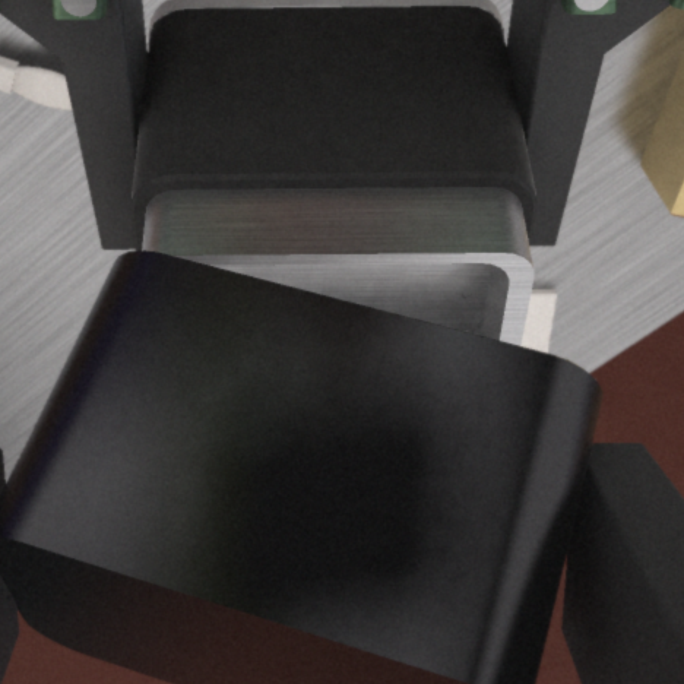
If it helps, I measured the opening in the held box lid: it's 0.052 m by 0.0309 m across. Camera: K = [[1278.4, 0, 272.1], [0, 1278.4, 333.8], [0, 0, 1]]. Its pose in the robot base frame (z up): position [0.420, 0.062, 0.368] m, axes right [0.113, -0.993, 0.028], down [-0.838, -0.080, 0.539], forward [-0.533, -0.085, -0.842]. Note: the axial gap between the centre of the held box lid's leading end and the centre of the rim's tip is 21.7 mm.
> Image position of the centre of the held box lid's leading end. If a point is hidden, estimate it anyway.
(348, 380)

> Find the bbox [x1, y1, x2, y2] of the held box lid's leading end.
[105, 237, 614, 507]

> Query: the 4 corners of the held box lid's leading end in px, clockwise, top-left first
(105, 237), (614, 368), (563, 507), (146, 389)

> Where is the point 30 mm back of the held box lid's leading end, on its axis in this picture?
(262, 621)

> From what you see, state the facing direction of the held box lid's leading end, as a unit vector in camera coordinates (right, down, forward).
[0.32, -0.81, 0.48]

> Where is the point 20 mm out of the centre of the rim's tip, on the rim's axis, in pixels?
(339, 452)

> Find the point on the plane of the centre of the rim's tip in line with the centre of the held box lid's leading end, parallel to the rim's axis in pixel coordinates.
(341, 249)

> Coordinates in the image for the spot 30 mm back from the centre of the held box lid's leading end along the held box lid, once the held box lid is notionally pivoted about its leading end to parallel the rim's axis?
(359, 611)

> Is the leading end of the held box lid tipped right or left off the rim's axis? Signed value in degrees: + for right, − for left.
19.5

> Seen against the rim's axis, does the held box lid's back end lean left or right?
Left

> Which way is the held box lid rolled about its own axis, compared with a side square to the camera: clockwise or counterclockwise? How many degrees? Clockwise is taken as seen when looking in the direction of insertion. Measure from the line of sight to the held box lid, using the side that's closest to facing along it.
Counterclockwise, 9.2°

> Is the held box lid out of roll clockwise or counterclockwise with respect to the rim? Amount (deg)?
0.0°

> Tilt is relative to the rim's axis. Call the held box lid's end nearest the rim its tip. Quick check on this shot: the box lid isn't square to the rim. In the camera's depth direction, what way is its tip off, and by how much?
Toward the camera, 10.2°

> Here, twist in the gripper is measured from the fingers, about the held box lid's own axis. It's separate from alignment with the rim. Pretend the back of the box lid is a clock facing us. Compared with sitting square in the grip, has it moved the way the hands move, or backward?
It has moved backward, 1.9°.

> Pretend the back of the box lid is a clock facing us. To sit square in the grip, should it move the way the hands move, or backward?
It should move the way the hands move, 1.9°.

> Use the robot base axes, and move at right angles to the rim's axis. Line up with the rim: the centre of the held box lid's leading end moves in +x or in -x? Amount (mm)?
-x, 15.2 mm

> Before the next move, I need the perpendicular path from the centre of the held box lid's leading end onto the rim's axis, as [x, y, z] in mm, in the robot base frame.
[-15.2, -1.5, -4.1]

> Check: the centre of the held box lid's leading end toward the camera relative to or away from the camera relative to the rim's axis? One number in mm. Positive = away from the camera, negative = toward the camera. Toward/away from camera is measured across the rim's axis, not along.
-15.8

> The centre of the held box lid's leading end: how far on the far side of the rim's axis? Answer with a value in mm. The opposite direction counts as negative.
-15.8

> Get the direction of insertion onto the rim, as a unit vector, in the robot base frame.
[0.26, 0.00, -0.97]
